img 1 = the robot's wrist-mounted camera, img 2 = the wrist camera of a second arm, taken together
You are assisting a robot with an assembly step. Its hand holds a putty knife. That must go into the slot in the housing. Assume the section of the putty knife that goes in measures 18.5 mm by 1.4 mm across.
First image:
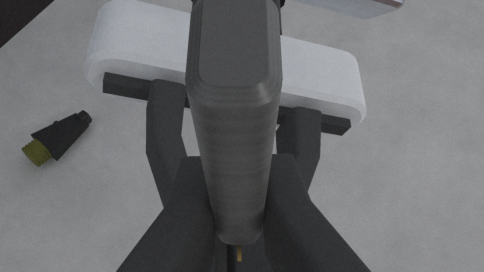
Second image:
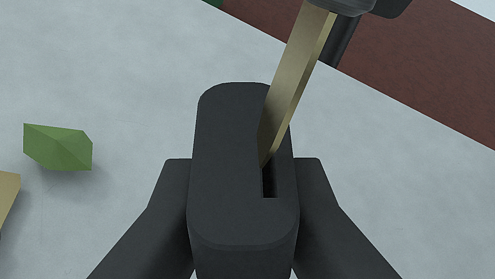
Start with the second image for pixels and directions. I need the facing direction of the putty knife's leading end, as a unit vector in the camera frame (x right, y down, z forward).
[-0.30, 0.79, 0.53]
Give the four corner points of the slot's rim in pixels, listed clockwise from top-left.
[260, 129], [272, 129], [278, 196], [263, 196]
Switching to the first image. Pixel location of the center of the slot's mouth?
[230, 247]
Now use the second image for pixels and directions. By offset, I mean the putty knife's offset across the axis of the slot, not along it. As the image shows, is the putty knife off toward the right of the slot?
No
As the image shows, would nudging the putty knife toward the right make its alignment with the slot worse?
No
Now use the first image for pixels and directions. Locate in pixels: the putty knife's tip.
[239, 240]
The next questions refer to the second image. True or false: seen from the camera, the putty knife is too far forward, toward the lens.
True
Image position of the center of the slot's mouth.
[268, 160]
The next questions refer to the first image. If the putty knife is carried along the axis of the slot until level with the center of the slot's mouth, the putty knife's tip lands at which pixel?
[236, 245]
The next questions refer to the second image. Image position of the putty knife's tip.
[259, 150]
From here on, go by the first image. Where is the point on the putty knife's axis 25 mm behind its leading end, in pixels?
[239, 220]
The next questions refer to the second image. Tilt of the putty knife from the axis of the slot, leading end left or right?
Left
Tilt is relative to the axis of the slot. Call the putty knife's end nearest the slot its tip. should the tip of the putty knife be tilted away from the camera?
yes
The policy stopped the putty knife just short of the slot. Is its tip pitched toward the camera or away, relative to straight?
Its tip is pitched toward the camera.
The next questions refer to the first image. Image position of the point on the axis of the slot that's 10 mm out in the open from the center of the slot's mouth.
[238, 236]
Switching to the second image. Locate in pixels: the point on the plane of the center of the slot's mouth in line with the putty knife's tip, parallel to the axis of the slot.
[258, 163]
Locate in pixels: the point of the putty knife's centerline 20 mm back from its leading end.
[292, 70]
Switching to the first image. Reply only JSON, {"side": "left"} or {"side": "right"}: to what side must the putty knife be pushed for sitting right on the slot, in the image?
{"side": "left"}
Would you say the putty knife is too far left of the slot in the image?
No
